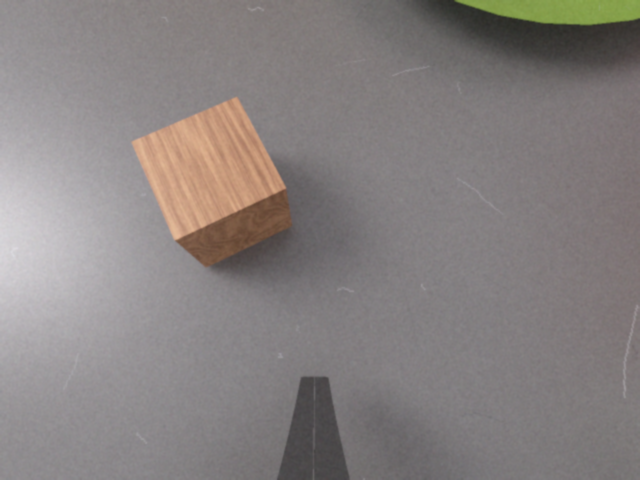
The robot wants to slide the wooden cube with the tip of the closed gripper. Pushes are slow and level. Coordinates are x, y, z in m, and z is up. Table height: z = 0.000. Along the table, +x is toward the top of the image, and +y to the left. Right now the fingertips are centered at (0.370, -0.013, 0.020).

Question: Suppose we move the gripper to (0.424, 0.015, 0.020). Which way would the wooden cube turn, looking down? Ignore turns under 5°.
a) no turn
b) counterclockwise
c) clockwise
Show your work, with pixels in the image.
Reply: The push goes from (314, 382) to (233, 215).
In the image, it goes mostly up.
The center of mass is at (220, 188).
The push's line passes through the center of mass.
Pushing up, through the center of mass, slides it with almost no turn.
Answer: a
